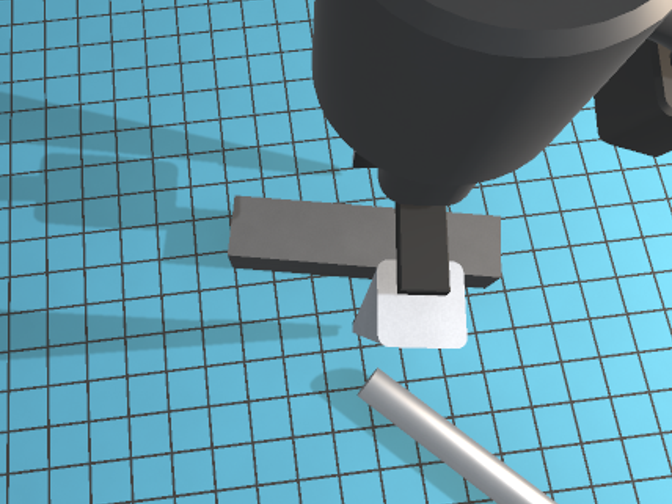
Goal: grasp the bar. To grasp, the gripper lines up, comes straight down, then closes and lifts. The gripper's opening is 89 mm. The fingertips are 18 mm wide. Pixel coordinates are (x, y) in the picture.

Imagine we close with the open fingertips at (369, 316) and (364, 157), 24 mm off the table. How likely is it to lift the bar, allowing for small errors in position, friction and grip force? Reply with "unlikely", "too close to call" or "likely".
too close to call
